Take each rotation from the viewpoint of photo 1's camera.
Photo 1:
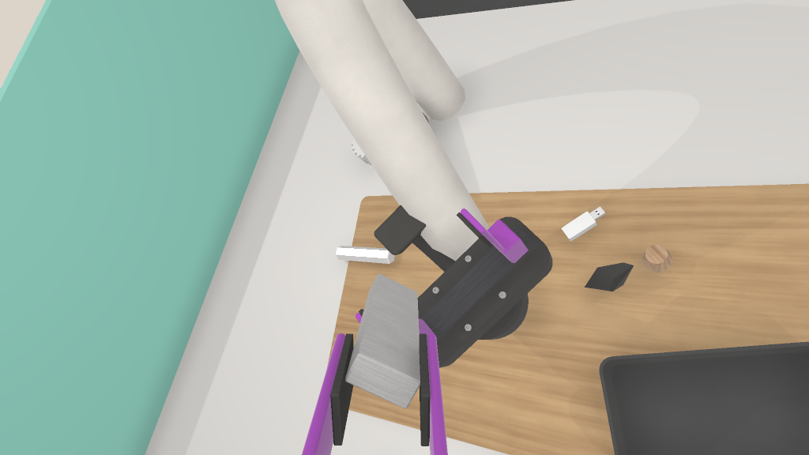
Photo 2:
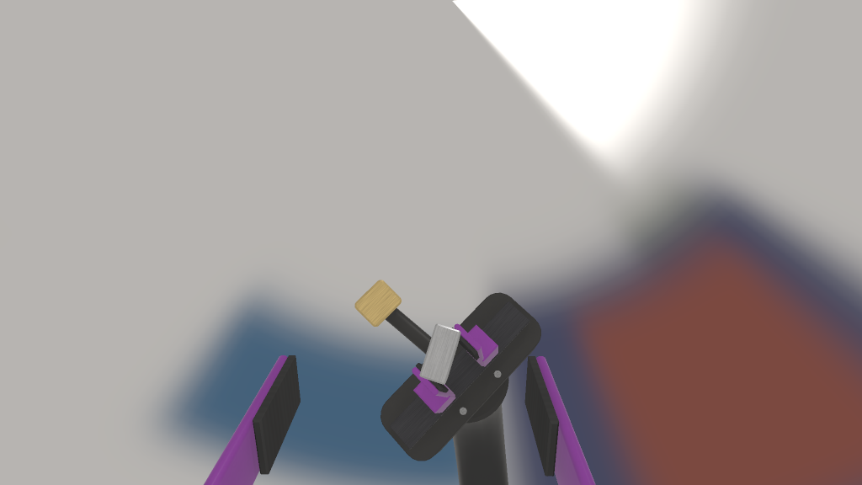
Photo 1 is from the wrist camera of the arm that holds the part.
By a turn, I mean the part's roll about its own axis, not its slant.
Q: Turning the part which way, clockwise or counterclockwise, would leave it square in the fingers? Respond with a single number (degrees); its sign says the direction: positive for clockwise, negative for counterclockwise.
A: -27
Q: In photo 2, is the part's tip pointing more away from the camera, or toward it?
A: Toward
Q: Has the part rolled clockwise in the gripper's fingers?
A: Yes
